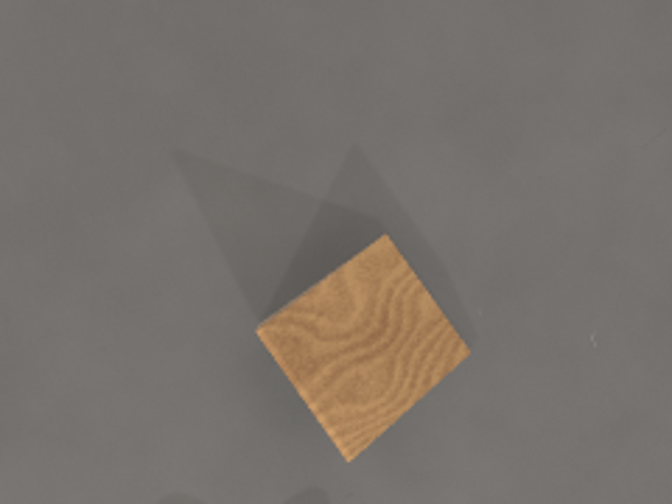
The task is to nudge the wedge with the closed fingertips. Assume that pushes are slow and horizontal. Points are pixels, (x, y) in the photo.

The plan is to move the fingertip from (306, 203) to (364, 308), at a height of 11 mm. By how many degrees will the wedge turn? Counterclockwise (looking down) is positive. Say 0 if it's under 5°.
-26
